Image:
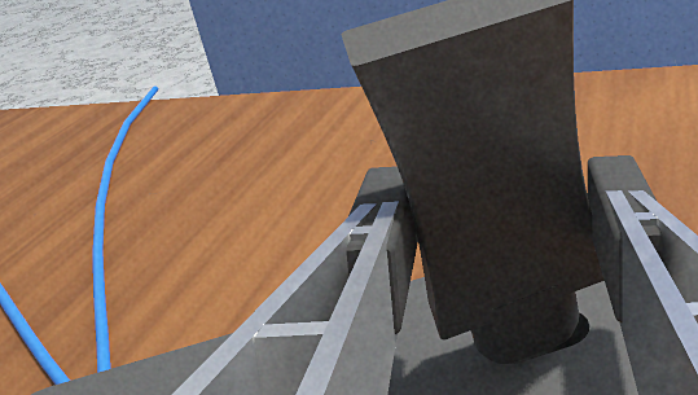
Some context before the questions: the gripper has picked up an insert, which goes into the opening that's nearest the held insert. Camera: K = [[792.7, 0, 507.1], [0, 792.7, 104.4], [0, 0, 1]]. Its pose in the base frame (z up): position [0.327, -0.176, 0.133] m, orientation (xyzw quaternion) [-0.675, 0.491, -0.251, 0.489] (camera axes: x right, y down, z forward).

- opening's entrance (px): [536, 335]

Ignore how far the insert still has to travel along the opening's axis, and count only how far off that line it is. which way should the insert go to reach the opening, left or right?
right

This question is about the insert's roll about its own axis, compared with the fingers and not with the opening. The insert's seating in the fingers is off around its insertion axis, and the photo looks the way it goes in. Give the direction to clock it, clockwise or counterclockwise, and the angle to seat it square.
clockwise, 16°

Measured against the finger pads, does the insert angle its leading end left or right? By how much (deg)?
7° right
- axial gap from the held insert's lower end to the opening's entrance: 0.0014 m
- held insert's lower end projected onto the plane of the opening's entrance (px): [529, 340]

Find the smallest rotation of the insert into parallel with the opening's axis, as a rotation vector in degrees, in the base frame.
[-3, 11, 0]

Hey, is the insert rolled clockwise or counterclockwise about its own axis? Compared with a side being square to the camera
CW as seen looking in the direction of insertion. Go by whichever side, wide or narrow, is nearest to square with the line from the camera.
counterclockwise

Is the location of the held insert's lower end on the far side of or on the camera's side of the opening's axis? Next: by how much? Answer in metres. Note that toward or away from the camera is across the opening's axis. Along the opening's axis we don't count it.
0.0009 m to the camera's side

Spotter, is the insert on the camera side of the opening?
Yes

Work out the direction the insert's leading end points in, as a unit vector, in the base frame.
[0.19, 0.06, -0.98]

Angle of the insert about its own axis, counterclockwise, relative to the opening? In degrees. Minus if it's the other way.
0
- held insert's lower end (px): [528, 334]

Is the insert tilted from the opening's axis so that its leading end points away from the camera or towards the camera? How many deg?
11° away

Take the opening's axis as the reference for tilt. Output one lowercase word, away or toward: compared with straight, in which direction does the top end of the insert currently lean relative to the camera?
toward

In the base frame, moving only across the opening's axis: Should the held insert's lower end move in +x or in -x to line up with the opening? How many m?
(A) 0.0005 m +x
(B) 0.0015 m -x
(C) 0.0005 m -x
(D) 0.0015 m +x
D

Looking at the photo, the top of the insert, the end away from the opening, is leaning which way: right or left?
left

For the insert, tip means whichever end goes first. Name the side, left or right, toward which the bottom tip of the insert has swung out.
right
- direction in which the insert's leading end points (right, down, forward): [0.16, 0.81, 0.56]
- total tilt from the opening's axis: 11°
